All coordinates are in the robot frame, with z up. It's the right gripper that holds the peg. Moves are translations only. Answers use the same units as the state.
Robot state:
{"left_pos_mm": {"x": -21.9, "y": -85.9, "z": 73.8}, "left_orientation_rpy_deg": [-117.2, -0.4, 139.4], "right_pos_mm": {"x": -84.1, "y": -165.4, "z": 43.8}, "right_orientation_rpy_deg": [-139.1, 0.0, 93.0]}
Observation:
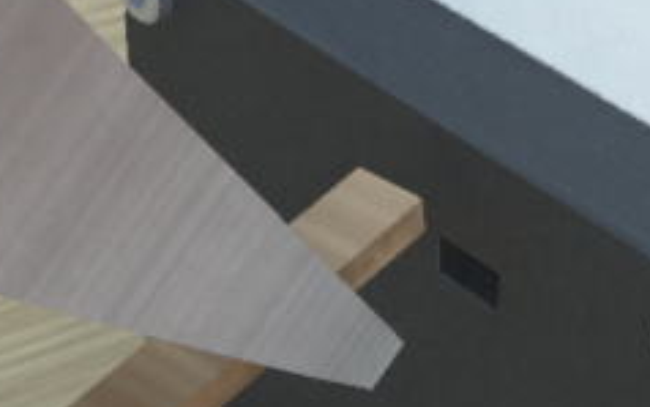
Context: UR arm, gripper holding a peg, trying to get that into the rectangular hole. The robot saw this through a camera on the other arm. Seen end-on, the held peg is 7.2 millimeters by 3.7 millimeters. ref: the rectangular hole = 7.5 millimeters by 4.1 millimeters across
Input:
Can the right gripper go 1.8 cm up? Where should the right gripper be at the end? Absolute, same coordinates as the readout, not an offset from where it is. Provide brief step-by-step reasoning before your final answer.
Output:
Now at {"x": -84.1, "y": -165.4, "z": 43.8}
Move by {"x": 0.0, "y": 0.0, "z": 18.0}
x: -84.1 + 0.0 = -84.1
y: -165.4 + 0.0 = -165.4
z: 43.8 + 18.0 = 61.8
=> {"x": -84.1, "y": -165.4, "z": 61.8}
